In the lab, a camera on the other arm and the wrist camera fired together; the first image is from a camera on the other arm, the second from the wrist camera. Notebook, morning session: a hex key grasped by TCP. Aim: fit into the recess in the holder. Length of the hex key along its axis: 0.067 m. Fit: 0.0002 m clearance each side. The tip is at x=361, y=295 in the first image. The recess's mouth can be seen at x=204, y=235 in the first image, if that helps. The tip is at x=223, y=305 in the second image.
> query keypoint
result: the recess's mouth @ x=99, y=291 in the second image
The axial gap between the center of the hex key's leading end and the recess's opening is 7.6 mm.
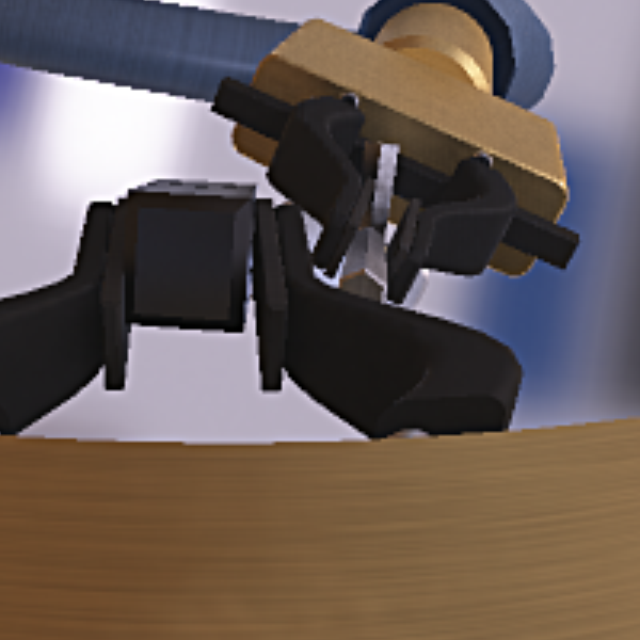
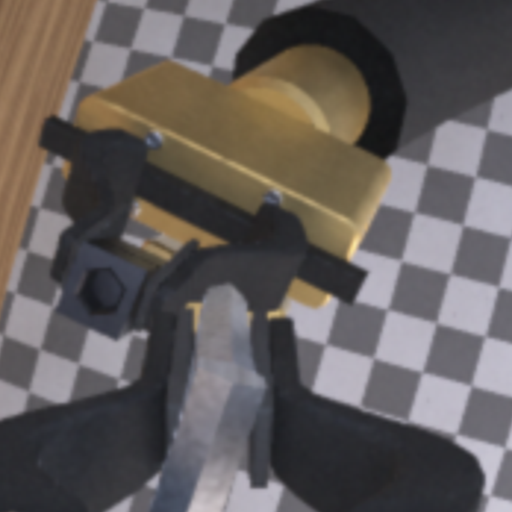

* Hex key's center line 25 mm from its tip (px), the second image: x=222, y=333

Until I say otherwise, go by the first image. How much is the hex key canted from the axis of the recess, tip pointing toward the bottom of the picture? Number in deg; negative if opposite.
0
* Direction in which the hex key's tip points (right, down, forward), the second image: [-0.04, -0.04, 1.00]

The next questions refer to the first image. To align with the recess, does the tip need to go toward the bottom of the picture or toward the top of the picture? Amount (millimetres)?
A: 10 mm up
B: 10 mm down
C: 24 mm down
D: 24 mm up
A

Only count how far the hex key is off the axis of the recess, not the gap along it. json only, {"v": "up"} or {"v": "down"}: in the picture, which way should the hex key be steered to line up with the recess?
{"v": "up"}
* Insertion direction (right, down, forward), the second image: [0.06, 0.02, 1.00]
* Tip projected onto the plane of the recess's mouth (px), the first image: x=366, y=305
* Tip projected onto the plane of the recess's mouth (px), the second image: x=227, y=300
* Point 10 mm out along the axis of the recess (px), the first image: x=210, y=228

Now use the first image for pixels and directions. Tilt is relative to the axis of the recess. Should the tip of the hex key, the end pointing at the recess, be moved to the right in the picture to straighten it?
Yes

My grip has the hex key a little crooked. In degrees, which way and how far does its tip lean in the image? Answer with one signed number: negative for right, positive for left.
6°

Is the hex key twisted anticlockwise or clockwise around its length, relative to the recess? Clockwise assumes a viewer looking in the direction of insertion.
Anticlockwise

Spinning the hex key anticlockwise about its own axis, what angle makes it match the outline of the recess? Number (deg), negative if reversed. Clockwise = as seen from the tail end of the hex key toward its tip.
-5
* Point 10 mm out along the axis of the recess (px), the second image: x=86, y=296

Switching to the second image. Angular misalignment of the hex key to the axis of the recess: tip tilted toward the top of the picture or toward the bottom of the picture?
Up

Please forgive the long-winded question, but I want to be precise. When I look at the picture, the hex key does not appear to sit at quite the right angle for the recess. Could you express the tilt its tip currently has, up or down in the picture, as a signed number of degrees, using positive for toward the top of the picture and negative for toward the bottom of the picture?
+3°
